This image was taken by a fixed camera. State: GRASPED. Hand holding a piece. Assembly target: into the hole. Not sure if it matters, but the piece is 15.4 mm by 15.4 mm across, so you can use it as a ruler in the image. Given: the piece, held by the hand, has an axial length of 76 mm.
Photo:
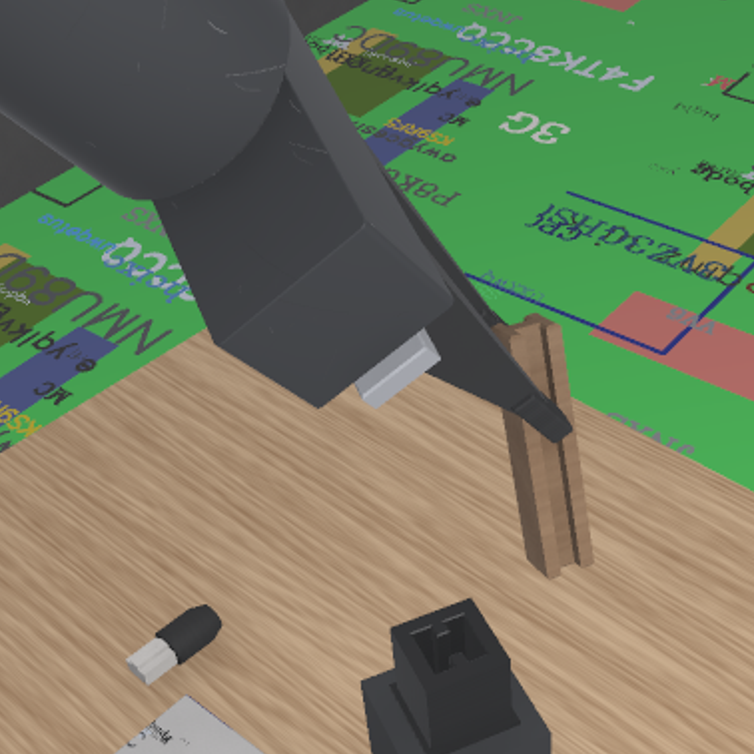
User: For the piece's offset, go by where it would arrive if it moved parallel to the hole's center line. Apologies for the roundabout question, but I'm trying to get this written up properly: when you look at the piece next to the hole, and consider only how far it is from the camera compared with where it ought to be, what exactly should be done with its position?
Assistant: Move it closer to the camera

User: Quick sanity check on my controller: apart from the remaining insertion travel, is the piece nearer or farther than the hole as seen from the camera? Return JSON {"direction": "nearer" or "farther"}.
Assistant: {"direction": "farther"}

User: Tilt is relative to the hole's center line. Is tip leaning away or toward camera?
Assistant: toward

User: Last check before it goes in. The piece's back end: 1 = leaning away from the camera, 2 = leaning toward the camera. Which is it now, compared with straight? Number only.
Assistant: 1

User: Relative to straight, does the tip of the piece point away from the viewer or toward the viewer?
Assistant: toward

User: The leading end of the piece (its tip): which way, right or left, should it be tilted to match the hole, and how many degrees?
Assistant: Left, 8°

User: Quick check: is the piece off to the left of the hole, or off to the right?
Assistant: It's off to the right.

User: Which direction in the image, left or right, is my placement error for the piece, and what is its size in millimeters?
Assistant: Right, 34 mm

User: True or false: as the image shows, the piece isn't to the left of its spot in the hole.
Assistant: True
